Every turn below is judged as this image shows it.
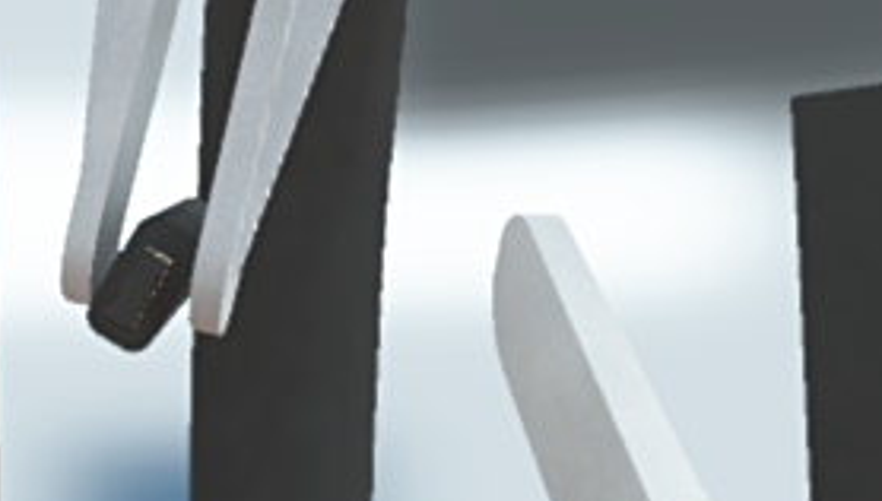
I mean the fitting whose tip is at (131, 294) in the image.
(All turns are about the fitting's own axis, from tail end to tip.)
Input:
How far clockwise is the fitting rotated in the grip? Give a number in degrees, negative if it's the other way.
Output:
20
